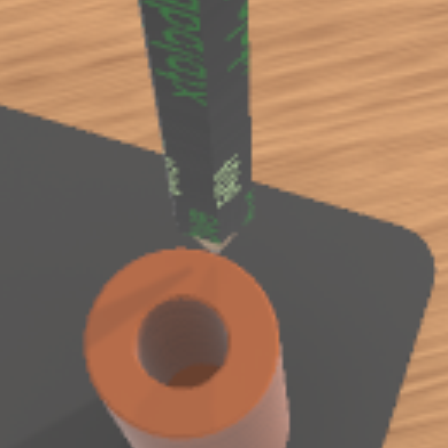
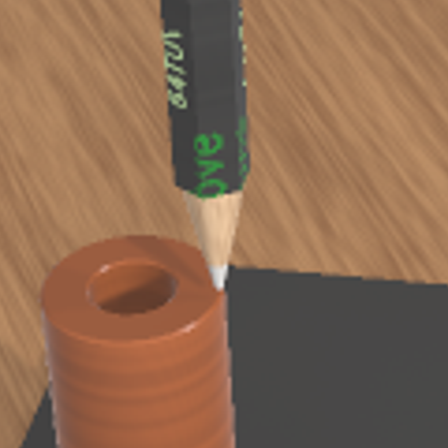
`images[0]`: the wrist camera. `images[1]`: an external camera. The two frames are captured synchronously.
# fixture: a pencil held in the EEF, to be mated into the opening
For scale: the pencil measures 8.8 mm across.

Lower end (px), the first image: (215, 250)
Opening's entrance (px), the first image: (181, 342)
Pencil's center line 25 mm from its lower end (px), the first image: (208, 170)
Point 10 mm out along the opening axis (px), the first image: (172, 319)
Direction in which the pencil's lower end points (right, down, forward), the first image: [-0.04, 0.07, 1.00]
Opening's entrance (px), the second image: (132, 286)
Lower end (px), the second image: (219, 287)
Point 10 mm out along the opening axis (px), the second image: (125, 215)
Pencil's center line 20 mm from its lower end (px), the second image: (210, 144)
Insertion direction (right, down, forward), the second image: [0.04, 0.83, 0.56]
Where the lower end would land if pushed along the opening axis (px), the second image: (220, 298)
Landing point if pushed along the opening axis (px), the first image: (216, 254)
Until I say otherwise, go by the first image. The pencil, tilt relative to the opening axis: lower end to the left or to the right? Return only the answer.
Left
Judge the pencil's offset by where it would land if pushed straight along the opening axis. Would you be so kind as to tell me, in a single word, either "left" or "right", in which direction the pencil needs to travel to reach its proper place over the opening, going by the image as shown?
left
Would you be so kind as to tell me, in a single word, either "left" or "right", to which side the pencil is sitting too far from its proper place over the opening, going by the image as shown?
right
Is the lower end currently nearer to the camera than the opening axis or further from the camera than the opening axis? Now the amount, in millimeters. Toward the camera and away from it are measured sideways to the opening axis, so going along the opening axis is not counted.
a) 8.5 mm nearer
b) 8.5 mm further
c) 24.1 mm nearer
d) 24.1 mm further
b
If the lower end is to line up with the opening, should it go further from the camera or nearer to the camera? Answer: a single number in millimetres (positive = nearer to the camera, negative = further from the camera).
8.5
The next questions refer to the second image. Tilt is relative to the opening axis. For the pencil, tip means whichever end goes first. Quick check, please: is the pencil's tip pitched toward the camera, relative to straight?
No
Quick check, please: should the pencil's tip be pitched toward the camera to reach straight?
Yes
